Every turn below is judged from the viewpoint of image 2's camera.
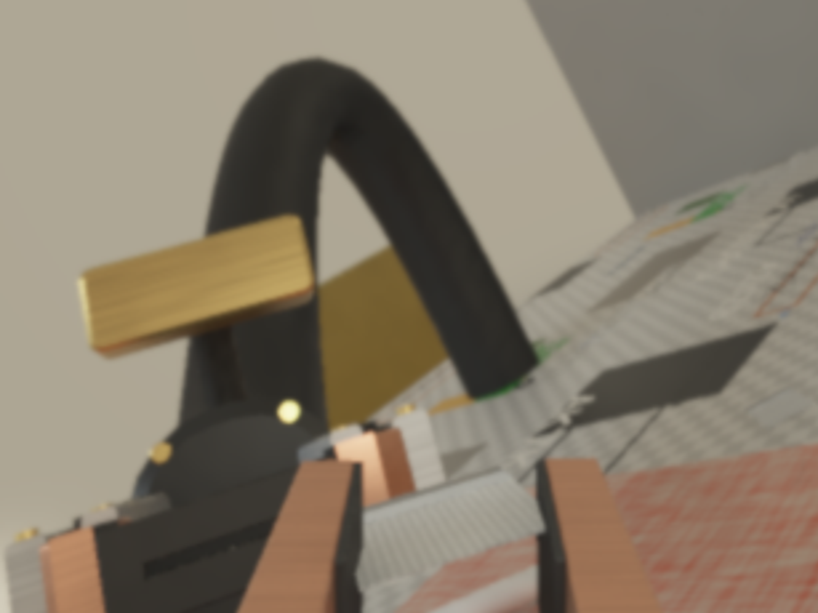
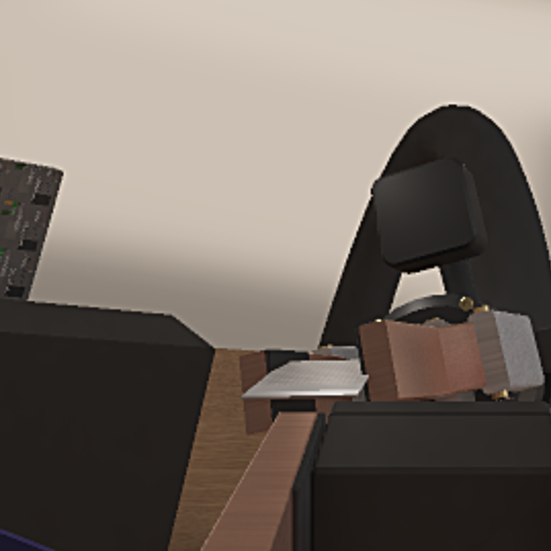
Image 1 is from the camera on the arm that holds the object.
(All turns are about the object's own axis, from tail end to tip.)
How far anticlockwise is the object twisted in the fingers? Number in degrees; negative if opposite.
-14

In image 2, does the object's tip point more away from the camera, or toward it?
toward
